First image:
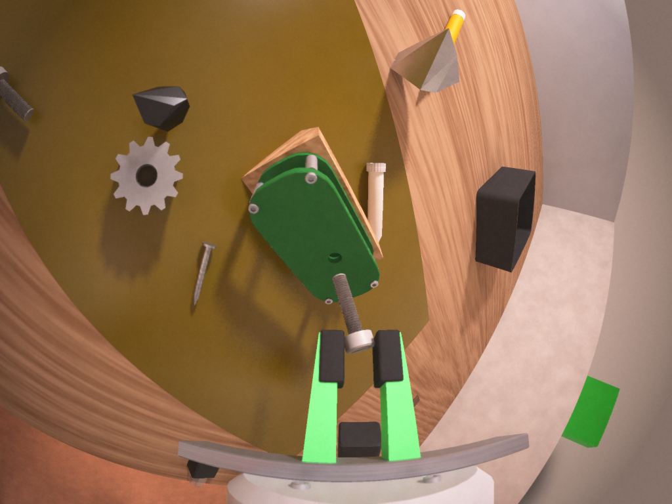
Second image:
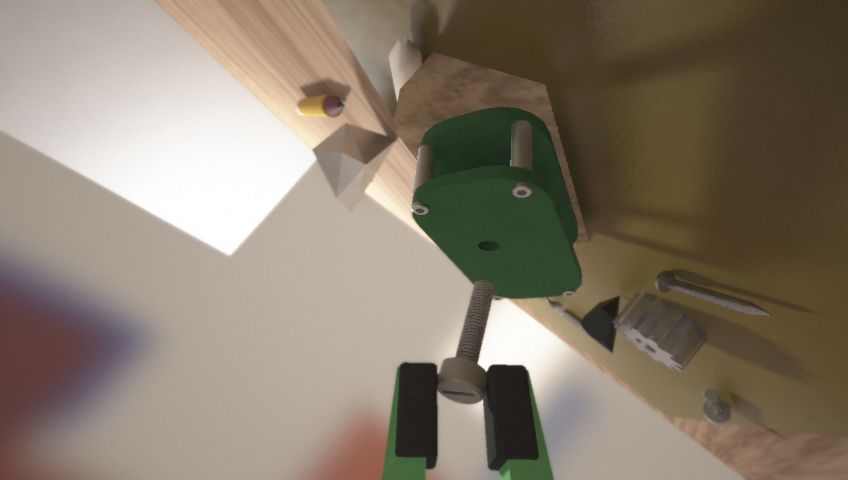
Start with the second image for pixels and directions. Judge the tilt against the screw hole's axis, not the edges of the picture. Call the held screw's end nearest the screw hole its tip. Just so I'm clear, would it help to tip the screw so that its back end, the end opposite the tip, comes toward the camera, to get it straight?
No
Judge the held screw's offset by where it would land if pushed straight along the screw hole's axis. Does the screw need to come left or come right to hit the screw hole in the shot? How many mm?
Right, 1 mm
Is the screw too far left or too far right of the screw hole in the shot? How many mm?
Left, 1 mm
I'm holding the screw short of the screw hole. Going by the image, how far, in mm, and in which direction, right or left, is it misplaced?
1 mm, left
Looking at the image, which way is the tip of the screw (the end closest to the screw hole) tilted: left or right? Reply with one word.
right
